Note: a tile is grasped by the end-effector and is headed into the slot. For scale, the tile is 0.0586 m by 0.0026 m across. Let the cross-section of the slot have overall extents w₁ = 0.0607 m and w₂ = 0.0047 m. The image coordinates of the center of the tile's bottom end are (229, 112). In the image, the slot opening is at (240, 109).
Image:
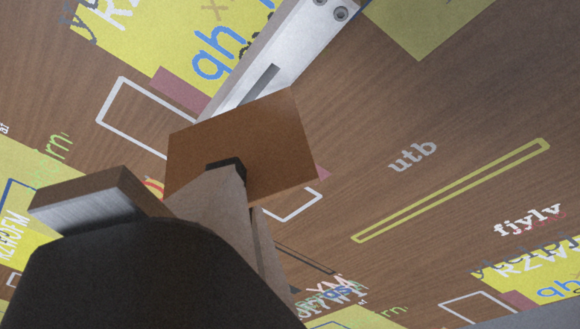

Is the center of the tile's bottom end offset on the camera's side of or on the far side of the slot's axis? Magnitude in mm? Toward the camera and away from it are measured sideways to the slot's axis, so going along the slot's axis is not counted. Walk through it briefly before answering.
Leading end at (229, 112), slot at (240, 109)
Gap along the axis ≈ 11.4 mm
Pushed straight in, it lands at (233, 97)
Its miss has a component of 9.5 px towards the camera
Scale that way ≈ 1.65 px/mm
Offset = 9.5 / 1.65 = 5.8 mm
So: Camera's side, 5.8 mm
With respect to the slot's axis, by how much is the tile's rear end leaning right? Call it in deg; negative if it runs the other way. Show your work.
Leading end at (229, 112)
20 mm back along its center line: (231, 140)
If it were straight, that would be at (219, 143)
The difference has a component of 10.6 px right
At about 2.47 px/mm, that's 10.6 / 2.47 = 4.3 mm
Its rear end leans asin(4.3 / 20) = 12° that way, so its leading end points left
So: 12
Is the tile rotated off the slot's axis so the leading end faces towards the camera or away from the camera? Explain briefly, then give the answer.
Leading end at (229, 112)
20 mm back along its center line: (231, 140)
If it were straight, that would be at (219, 143)
The difference has a component of 4.9 px towards the camera
At about 1.71 px/mm, that's 4.9 / 1.71 = 2.9 mm
Its rear end leans asin(2.9 / 20) = 8° that way, so its leading end points away from the camera
So: Away
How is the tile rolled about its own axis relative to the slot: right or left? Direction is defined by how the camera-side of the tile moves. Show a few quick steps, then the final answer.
Across its leading end, its midline runs from (170, 136) to (290, 87)
Matched to the slot, that would run from (198, 157) to (264, 60)
So it's rolled about 35° right
So: Right
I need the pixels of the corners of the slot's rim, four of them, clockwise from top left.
(271, 62), (280, 68), (215, 146), (207, 142)
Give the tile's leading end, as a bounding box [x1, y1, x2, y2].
[169, 85, 291, 138]
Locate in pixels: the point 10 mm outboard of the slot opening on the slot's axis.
(236, 122)
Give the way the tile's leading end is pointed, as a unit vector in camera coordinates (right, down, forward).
[-0.13, -0.67, 0.73]
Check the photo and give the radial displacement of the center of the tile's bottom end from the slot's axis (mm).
7.4 mm
